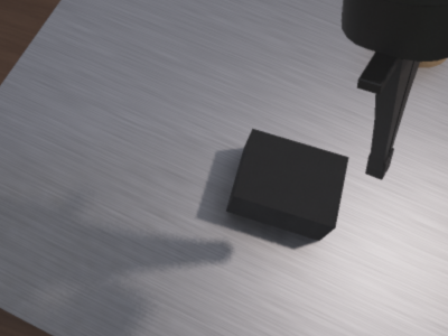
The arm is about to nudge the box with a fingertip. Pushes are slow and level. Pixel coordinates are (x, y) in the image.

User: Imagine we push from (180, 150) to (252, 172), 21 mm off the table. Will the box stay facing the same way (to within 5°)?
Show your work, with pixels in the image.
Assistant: In the image, it goes mostly right.
The center of mass is at (286, 184).
The push's line passes through the center of mass.
Pushing right, through the center of mass, slides it with almost no turn.
Answer: Yes
